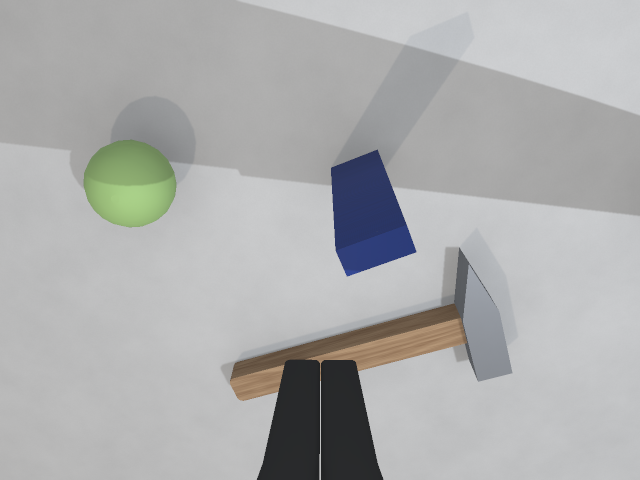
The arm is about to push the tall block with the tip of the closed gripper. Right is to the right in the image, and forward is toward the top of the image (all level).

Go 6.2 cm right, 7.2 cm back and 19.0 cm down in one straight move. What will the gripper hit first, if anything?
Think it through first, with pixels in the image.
Path of the gripper's tip: (320, 387) to (422, 264)
Height above the table: 22.1 cm to 3.1 cm
Nothing is in the way.
Answer: Nothing
